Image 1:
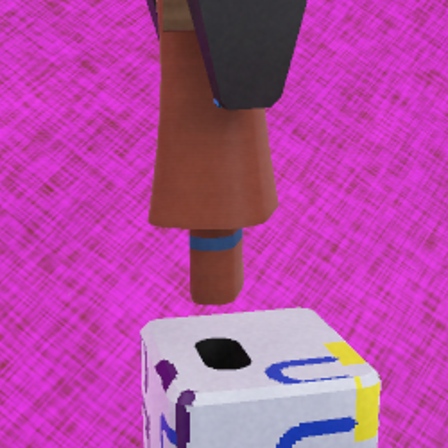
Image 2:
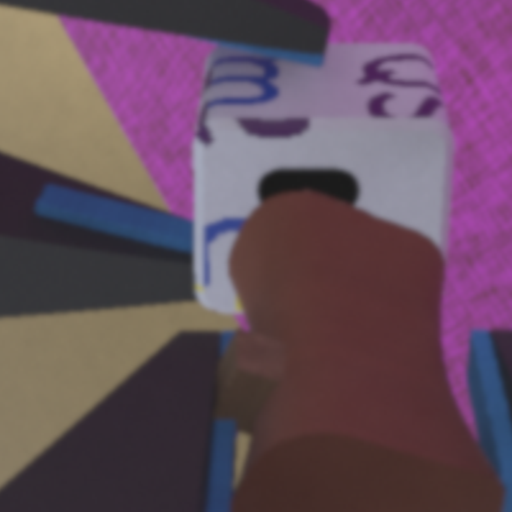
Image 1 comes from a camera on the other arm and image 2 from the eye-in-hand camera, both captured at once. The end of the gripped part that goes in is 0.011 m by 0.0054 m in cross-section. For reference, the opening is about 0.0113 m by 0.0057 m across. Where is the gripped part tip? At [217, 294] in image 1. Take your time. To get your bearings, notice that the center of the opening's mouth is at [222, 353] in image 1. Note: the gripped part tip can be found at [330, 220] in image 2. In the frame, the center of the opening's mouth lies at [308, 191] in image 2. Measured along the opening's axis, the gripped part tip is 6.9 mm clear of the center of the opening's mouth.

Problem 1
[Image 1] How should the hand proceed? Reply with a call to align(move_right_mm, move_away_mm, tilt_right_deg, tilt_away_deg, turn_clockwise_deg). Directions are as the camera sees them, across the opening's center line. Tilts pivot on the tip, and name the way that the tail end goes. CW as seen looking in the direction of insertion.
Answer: align(0.5, -2.1, 0, -2, -23)
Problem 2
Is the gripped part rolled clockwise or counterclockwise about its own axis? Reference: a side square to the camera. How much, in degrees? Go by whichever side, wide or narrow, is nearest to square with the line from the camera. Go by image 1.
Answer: Clockwise, 11°
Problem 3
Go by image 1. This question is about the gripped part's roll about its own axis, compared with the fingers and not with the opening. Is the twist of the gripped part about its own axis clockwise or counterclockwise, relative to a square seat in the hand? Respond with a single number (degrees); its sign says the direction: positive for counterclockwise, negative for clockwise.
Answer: -23
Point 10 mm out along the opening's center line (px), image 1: [221, 274]
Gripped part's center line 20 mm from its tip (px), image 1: [214, 129]
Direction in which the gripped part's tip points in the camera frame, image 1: [0.03, 1.00, 0.07]
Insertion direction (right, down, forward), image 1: [0.02, 0.99, 0.11]
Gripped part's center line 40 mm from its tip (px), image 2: [364, 458]
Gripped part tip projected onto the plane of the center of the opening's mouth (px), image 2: [328, 190]
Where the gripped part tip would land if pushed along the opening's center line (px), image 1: [218, 347]
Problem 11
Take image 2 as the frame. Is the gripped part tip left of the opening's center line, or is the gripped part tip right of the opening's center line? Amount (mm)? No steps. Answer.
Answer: Right, 2.2 mm
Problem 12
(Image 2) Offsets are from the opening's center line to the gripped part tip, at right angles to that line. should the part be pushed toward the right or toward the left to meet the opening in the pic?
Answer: toward the left
